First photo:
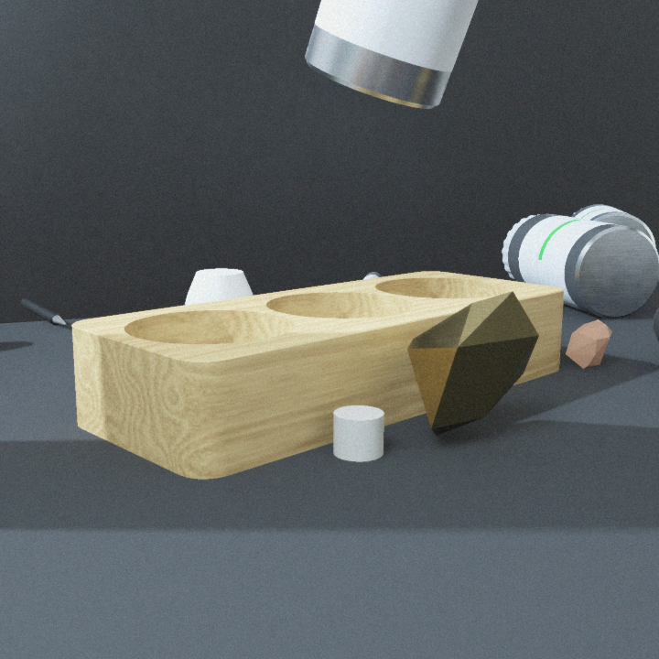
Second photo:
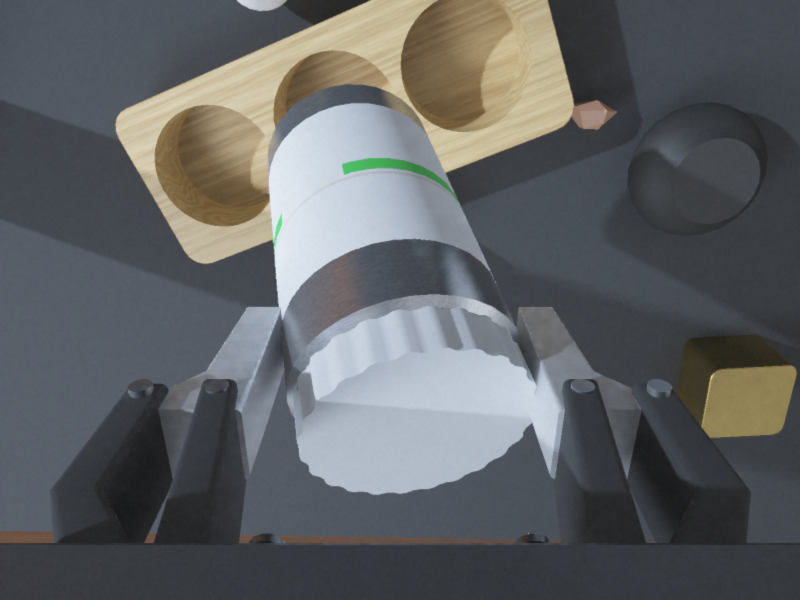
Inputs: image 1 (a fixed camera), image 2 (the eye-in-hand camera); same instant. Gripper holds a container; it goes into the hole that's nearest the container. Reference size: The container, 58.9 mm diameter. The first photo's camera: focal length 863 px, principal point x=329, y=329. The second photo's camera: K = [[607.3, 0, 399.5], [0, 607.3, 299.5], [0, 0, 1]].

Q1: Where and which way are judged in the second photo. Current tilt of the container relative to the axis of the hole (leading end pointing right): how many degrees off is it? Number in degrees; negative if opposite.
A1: -11.3

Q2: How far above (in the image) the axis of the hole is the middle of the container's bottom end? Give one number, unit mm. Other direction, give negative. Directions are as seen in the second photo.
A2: -0.3

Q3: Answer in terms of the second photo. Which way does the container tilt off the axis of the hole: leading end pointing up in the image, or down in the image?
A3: Up

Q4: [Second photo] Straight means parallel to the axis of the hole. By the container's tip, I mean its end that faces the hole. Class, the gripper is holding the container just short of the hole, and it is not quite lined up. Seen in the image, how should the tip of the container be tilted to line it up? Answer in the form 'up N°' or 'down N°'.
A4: down 18.5°

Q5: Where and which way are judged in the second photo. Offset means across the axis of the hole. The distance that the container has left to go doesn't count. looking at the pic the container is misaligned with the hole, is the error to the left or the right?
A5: to the right

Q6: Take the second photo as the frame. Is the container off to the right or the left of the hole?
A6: It's off to the right.
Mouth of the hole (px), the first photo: x=339, y=304
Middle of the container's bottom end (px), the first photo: x=371, y=84
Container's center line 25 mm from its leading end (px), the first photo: x=391, y=23
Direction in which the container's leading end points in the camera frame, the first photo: [-0.31, 0.86, 0.40]
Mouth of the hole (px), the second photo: x=336, y=118
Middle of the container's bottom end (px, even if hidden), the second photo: x=349, y=159
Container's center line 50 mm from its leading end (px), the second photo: x=371, y=244
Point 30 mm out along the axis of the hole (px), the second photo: x=330, y=129
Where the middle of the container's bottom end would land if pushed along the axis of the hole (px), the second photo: x=363, y=119
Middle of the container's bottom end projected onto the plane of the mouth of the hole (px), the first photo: x=367, y=302
